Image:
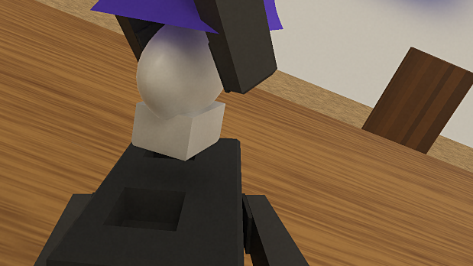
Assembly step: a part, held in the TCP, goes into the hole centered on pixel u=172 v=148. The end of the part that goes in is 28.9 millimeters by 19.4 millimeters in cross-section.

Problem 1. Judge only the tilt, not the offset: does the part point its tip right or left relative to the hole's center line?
left
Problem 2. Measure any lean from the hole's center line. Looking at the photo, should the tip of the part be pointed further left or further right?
It should be pointed further right.
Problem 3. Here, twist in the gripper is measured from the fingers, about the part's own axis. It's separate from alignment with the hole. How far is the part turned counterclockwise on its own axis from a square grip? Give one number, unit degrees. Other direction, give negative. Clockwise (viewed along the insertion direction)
32
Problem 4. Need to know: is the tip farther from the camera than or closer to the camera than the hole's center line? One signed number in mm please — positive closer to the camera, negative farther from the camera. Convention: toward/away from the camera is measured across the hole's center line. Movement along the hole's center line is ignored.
36.5
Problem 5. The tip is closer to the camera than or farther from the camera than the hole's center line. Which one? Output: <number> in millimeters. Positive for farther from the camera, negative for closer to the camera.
-36.5
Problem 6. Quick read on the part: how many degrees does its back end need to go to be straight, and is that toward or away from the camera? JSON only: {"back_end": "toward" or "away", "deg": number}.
{"back_end": "away", "deg": 2}
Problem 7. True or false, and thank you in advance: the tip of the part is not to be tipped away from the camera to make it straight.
True
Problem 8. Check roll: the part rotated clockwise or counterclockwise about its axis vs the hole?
clockwise
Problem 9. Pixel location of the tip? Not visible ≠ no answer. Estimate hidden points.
[176, 143]
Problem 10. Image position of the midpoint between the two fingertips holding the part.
[202, 72]
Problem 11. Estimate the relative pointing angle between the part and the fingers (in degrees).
31
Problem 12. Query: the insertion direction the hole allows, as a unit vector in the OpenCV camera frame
[-0.02, 0.98, 0.19]
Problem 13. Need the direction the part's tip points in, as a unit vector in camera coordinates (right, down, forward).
[-0.14, 0.96, 0.23]
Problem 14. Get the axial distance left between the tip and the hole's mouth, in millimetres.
12.2
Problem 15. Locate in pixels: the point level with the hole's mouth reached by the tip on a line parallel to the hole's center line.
[175, 178]
